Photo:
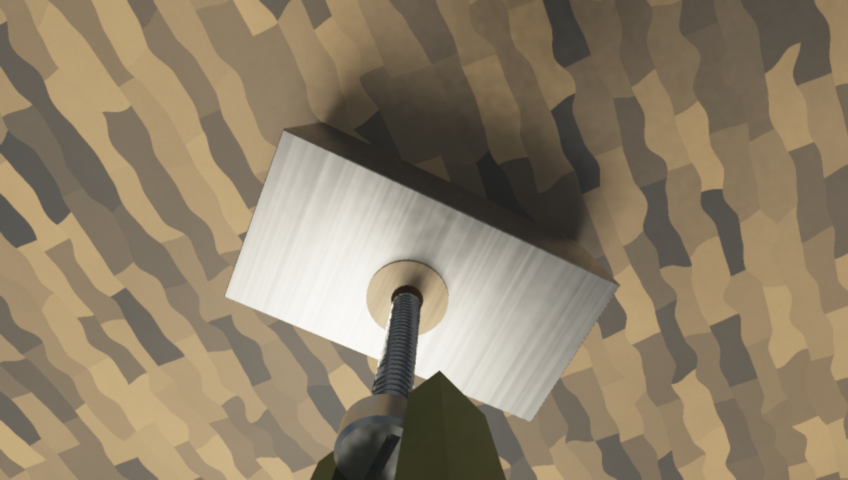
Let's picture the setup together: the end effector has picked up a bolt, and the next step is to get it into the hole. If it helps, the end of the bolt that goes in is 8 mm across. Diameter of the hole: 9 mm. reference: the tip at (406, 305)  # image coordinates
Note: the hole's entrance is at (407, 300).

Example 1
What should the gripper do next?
It's lined up and straight, so guide it straight in.
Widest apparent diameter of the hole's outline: 32 px
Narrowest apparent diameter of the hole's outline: 29 px
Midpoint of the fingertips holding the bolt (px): (400, 435)
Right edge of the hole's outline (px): (423, 302)
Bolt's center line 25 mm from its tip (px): (398, 357)
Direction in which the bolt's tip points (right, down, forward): [0.01, -0.30, 0.95]
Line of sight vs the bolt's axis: 26°
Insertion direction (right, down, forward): [0.01, -0.30, 0.95]
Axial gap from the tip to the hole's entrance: 3 mm
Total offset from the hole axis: 0 mm
